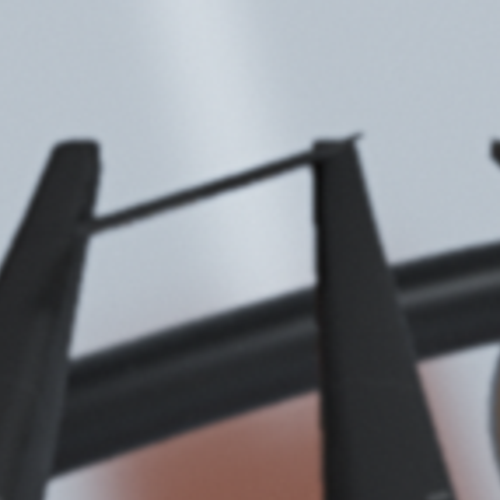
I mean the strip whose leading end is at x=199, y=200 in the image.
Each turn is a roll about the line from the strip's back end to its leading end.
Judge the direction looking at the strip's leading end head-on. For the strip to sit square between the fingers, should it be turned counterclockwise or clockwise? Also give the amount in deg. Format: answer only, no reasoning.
17° counterclockwise
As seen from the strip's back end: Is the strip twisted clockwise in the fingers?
no
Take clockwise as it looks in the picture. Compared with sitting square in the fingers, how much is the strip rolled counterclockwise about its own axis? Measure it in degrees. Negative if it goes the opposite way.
+17
